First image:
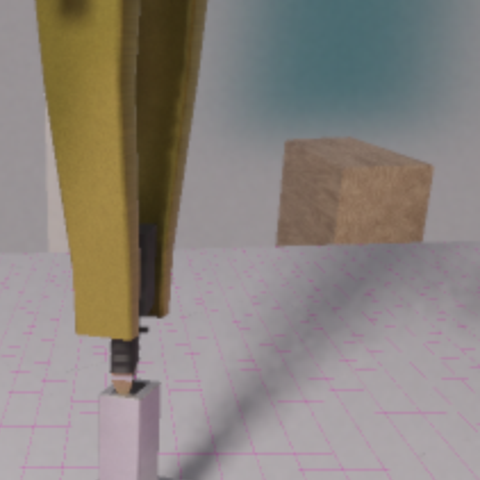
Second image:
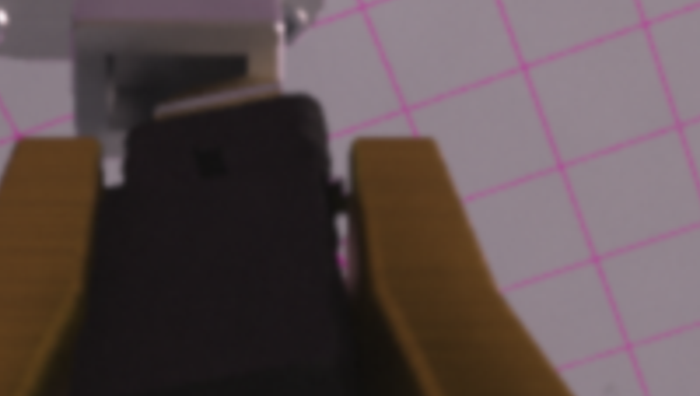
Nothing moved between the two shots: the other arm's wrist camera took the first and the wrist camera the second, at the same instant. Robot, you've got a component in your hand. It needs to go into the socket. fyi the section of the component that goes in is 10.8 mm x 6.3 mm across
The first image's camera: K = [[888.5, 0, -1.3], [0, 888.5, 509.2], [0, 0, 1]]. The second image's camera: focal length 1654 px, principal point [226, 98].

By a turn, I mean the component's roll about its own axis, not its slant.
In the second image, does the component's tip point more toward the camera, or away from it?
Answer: away

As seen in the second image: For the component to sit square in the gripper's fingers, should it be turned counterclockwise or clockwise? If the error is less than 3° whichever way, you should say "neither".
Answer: clockwise

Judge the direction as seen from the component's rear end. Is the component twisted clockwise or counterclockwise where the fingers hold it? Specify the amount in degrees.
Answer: 13.1° counterclockwise
